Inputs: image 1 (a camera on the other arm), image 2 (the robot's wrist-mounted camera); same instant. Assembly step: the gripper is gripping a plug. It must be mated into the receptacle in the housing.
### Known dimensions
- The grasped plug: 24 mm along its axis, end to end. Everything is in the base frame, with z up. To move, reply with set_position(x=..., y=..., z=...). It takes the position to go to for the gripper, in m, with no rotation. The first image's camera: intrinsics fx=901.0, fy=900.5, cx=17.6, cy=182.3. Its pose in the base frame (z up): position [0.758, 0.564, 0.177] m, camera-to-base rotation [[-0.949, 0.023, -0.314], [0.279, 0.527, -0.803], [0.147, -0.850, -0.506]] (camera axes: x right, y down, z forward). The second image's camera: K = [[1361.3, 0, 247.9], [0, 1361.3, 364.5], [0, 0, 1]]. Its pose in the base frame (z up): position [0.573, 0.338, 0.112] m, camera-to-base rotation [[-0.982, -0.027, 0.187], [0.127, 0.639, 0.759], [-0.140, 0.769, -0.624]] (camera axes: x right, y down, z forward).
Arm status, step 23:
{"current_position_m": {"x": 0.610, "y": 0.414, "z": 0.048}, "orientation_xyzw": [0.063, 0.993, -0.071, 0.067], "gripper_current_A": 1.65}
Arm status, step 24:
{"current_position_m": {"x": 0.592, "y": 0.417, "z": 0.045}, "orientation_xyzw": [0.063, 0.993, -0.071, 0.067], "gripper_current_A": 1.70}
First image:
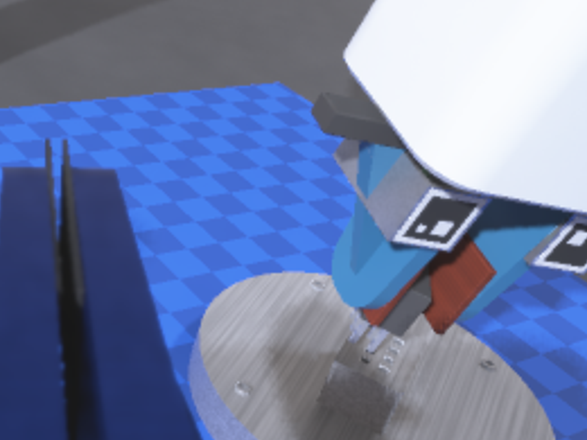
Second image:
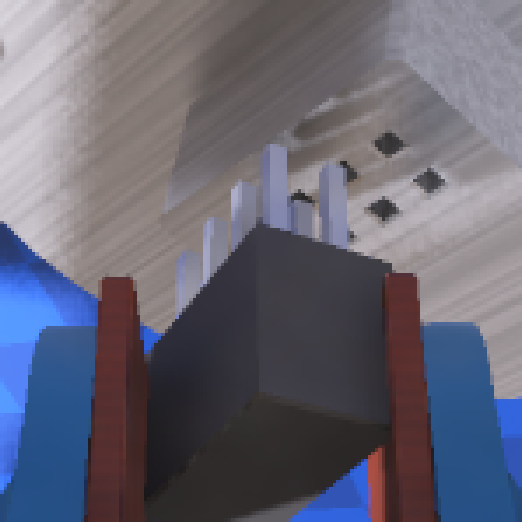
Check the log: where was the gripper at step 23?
{"x": 0.610, "y": 0.414, "z": 0.048}
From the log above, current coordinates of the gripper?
{"x": 0.592, "y": 0.417, "z": 0.045}
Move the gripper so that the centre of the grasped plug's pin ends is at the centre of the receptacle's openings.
set_position(x=0.586, y=0.421, z=0.040)
